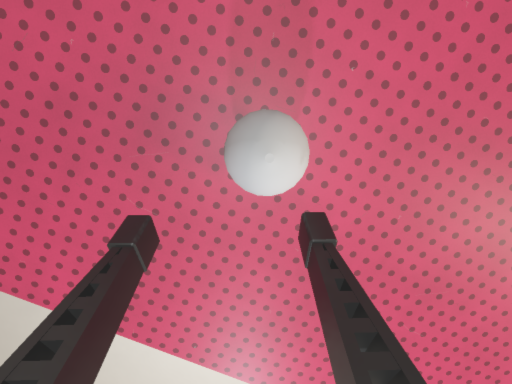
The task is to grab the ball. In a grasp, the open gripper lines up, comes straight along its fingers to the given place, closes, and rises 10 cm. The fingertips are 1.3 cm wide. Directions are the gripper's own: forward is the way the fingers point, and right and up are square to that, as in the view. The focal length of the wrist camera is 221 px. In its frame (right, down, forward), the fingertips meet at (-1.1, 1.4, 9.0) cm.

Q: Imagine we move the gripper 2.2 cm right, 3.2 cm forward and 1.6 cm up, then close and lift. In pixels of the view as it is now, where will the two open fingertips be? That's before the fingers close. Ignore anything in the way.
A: (216, 157) and (335, 156)

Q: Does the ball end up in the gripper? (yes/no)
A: yes

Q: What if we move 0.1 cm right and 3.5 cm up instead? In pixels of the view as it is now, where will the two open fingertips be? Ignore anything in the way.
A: (131, 148) and (314, 146)

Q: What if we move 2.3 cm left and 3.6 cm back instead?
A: (21, 325) and (239, 320)

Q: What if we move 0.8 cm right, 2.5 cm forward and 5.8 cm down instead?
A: (205, 266) and (295, 264)

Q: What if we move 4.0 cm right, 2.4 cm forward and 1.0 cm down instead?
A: (254, 209) and (364, 208)

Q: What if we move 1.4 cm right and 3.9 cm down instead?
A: (203, 285) and (318, 282)

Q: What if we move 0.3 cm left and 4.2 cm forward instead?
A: (178, 176) and (281, 175)
